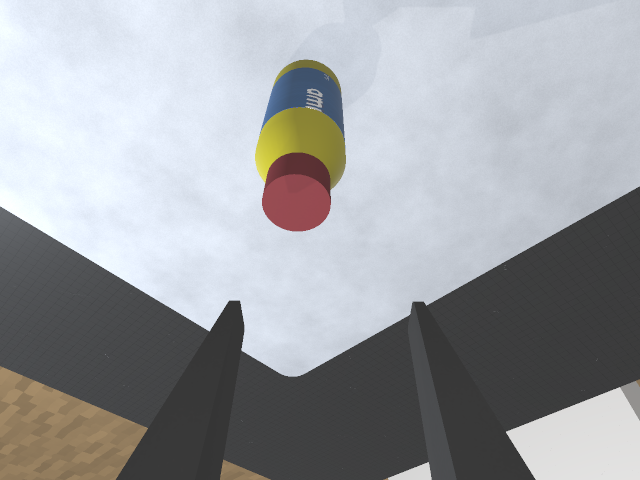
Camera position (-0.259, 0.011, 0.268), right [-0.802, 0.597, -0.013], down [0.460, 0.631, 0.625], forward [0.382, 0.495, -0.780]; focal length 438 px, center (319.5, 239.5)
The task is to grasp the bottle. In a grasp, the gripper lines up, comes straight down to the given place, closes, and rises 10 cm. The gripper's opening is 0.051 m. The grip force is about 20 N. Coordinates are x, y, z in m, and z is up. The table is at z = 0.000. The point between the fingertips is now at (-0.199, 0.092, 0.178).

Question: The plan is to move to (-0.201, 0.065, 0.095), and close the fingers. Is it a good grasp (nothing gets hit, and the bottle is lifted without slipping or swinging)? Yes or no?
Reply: No
